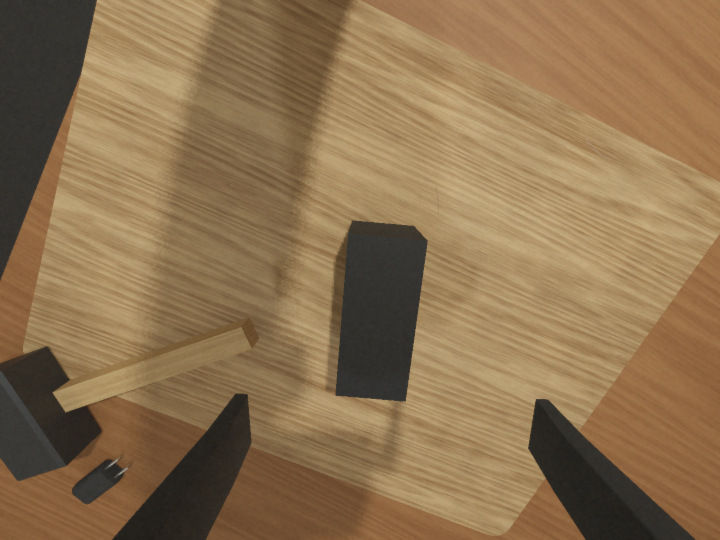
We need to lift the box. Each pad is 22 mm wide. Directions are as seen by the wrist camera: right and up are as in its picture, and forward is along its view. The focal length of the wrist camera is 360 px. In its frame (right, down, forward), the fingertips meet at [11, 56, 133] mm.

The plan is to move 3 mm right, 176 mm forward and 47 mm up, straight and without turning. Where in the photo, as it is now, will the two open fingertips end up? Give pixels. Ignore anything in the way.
[315, 280] and [437, 281]

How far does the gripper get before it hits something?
All the way

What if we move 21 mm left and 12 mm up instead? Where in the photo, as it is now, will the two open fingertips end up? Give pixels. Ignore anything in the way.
[192, 386] and [473, 392]

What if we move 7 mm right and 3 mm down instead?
[267, 426] and [549, 432]
